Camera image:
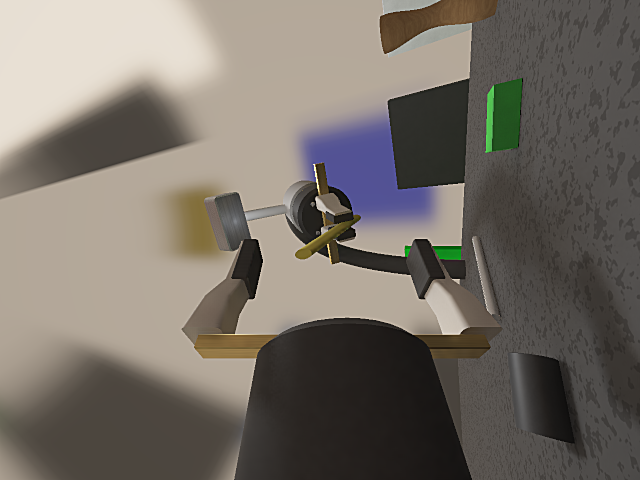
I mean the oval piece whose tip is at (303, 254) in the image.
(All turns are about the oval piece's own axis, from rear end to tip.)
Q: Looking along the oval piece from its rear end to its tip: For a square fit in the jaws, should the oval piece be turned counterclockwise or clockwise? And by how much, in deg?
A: 16° counterclockwise
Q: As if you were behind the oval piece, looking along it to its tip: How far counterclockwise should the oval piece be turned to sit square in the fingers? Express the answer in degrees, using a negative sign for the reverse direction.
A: 16
